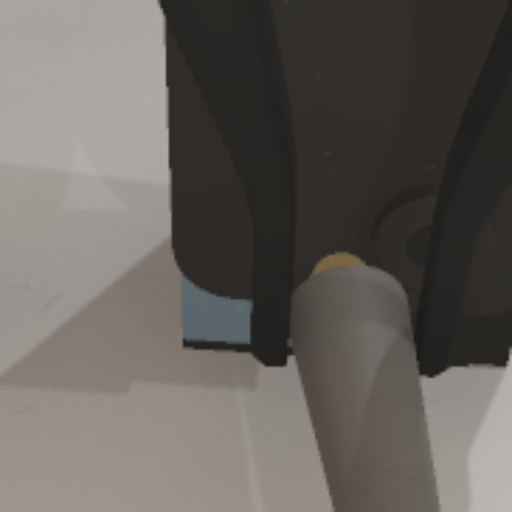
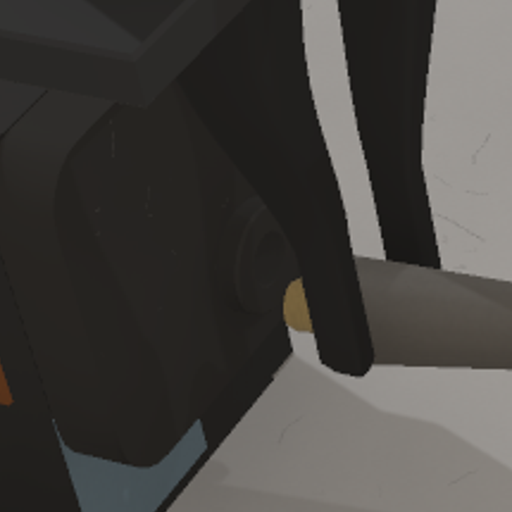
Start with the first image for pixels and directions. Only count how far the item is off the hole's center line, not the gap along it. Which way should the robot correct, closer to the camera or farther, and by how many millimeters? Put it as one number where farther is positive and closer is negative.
+5.7 mm
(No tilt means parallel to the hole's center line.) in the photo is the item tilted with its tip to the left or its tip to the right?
left
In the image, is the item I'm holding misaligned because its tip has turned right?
No
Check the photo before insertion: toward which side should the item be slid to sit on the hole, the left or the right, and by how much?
The right, 10.9 mm
